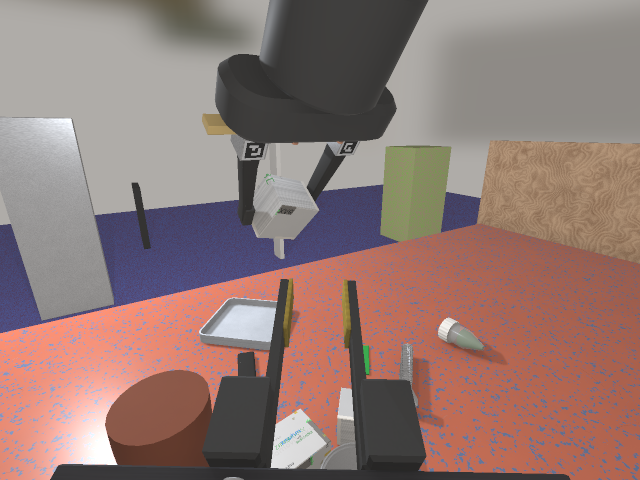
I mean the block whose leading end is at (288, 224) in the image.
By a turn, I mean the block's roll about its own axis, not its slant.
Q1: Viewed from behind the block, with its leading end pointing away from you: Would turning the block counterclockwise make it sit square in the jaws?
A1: no

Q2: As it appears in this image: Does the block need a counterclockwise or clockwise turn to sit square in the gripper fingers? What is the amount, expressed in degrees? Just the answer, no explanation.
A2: counterclockwise, 19 degrees

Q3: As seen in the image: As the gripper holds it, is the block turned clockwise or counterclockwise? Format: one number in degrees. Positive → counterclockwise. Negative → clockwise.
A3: -19

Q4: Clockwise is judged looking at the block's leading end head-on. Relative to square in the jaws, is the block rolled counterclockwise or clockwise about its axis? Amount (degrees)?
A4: clockwise, 19 degrees
